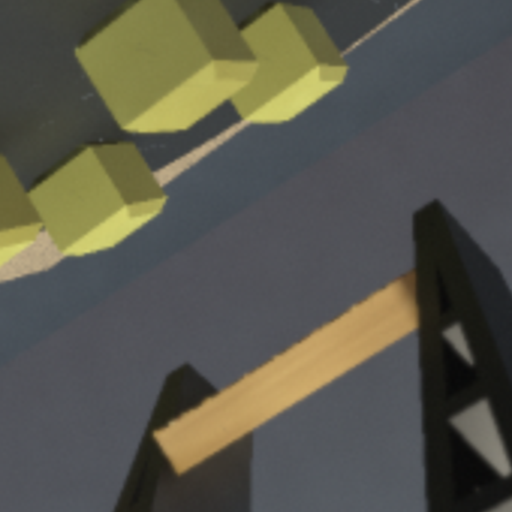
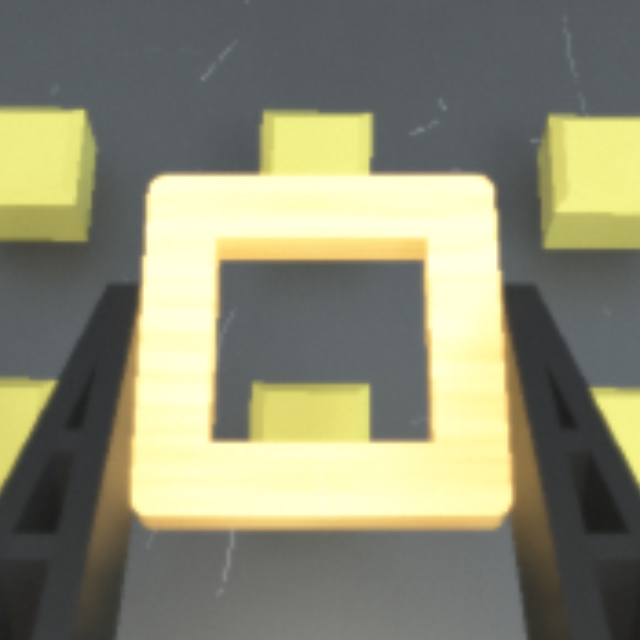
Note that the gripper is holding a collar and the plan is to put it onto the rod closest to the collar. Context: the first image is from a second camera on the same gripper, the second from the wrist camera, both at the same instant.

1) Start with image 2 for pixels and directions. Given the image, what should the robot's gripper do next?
It's lined up and straight, so push it straight on.
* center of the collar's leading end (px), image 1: (321, 327)
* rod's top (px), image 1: (199, 106)
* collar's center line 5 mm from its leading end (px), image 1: (340, 356)
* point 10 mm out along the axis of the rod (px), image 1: (235, 162)
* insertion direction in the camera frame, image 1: [-0.53, -0.84, 0.08]
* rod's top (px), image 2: (309, 436)
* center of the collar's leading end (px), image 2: (321, 355)
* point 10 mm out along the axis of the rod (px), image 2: (309, 414)
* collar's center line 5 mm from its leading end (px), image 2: (321, 340)
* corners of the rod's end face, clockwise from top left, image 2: (264, 391), (356, 393), (356, 483), (261, 481)
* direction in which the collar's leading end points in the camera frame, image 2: [0.00, 0.45, 0.89]
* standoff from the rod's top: 3.71 cm
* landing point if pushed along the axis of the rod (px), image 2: (321, 447)
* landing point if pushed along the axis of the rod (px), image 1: (186, 112)
